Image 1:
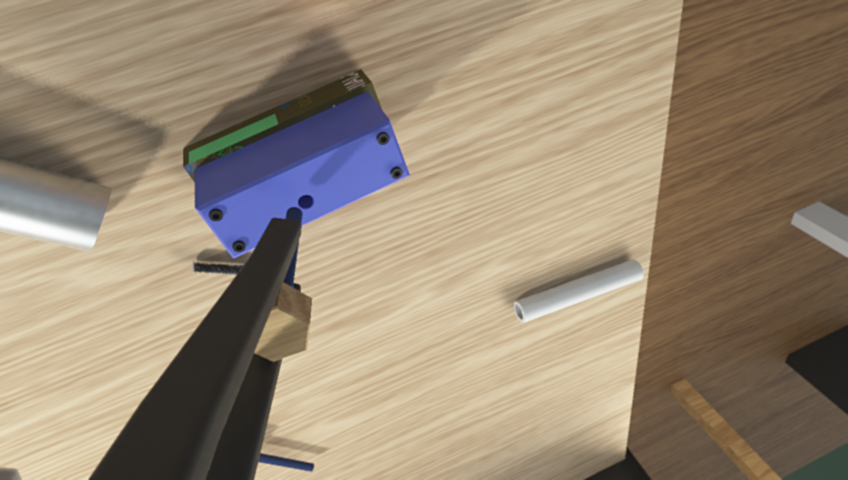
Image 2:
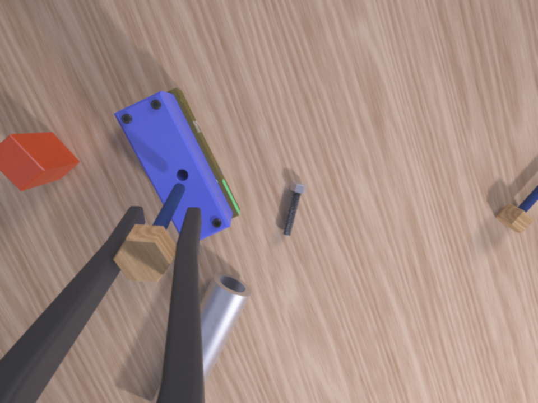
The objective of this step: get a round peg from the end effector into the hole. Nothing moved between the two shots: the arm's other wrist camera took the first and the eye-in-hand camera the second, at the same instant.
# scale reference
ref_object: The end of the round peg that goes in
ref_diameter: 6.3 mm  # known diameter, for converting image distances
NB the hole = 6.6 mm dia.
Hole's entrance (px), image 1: (306, 202)
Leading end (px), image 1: (294, 213)
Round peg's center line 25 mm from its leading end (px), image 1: (288, 249)
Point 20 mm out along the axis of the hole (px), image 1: (315, 228)
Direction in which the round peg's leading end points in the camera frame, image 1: [-0.13, -0.54, 0.83]
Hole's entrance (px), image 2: (181, 175)
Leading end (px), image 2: (179, 188)
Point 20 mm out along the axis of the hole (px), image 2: (174, 180)
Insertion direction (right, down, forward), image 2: [-0.05, -0.21, 0.98]
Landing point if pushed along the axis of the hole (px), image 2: (182, 185)
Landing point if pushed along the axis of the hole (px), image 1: (291, 202)
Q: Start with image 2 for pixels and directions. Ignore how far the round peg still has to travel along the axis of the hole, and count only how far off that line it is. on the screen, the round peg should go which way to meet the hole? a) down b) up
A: b
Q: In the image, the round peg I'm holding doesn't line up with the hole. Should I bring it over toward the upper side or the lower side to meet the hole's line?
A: upper
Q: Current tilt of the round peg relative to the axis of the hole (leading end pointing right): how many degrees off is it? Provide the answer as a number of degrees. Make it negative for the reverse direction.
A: 2
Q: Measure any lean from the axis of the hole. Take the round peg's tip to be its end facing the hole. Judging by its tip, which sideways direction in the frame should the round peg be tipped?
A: Left
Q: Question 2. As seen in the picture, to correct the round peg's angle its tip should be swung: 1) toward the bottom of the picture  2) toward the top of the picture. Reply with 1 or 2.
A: 1
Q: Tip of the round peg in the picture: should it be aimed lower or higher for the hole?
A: lower
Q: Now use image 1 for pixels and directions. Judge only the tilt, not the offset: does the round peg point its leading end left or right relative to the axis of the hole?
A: Right
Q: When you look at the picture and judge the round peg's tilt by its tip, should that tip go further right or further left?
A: The tip should go further left.
